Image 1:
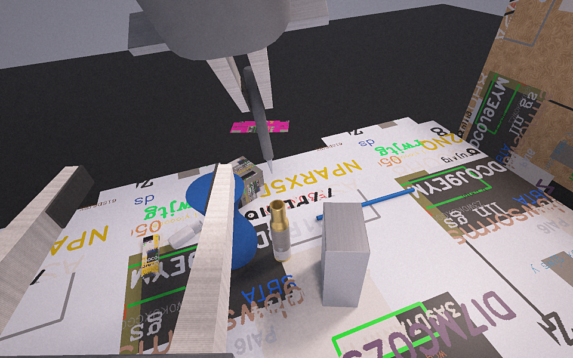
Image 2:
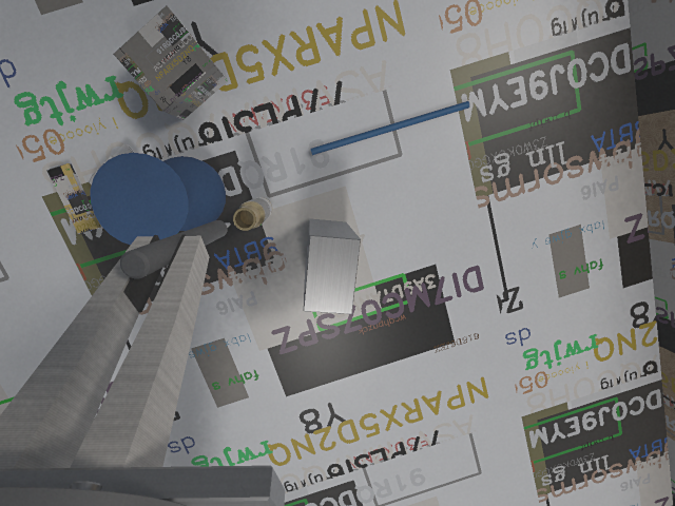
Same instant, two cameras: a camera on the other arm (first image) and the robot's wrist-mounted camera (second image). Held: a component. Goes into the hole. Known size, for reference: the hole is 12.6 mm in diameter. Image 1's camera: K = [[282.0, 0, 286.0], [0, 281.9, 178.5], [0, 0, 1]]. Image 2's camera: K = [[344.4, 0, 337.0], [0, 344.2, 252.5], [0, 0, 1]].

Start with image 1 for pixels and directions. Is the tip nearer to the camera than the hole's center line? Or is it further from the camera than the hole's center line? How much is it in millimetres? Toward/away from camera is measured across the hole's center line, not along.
Further, 2 mm
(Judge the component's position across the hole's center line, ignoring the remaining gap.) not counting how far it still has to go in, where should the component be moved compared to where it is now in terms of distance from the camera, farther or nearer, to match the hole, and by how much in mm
nearer, 2 mm
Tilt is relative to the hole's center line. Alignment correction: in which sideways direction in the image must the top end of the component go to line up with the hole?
Right
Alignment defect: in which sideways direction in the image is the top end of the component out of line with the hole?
Left
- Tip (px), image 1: (272, 173)
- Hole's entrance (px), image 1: (277, 204)
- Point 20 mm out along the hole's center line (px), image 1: (275, 190)
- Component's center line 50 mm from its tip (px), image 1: (261, 126)
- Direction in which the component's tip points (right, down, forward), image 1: [0.14, 0.75, 0.65]
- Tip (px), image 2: (229, 224)
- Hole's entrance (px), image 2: (244, 219)
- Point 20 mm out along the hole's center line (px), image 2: (238, 222)
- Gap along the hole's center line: 40 mm
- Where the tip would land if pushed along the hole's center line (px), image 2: (242, 216)
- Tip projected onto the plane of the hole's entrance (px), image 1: (275, 203)
